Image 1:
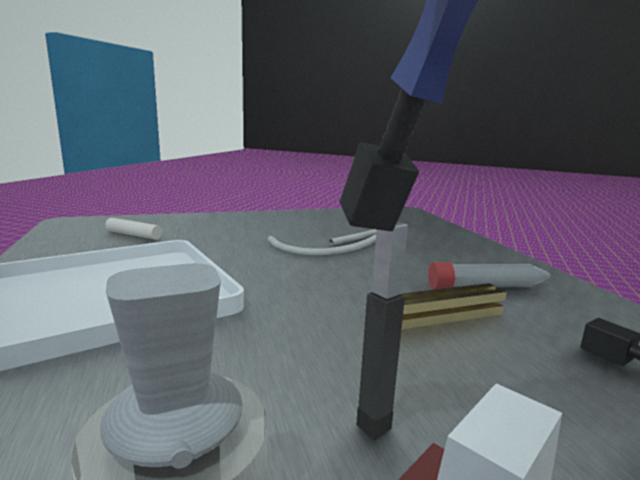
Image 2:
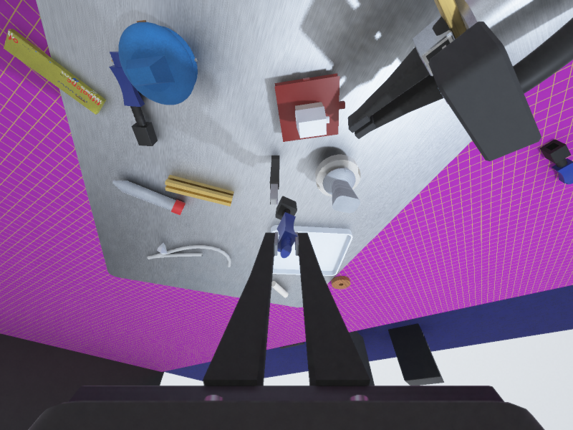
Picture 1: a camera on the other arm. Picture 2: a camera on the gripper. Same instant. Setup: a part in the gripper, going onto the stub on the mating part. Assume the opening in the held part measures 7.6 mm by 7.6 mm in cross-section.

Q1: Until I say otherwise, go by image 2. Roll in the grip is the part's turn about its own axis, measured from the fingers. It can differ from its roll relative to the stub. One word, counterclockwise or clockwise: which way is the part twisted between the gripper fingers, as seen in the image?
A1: clockwise
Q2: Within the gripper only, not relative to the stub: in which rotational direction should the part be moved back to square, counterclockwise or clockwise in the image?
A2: Counterclockwise
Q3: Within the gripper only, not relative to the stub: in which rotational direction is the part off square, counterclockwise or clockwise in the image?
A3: Clockwise
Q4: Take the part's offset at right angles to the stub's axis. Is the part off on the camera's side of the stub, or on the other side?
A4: the other side
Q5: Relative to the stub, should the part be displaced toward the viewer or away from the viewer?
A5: Toward the viewer
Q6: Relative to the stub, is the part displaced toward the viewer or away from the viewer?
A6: Away from the viewer
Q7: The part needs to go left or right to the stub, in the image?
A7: Left
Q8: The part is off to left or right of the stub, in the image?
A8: Right
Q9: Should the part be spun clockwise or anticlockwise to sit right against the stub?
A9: anticlockwise
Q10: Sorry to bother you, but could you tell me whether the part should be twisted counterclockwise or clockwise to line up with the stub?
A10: Counterclockwise
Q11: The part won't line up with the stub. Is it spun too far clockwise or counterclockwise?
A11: It's spun 25° too far clockwise.
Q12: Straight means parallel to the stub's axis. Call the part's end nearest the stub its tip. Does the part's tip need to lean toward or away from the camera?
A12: It needs to lean toward the camera.
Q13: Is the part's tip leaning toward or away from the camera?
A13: It's leaning away from the camera.
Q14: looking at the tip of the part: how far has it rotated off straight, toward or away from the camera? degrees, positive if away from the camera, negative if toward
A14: +21°
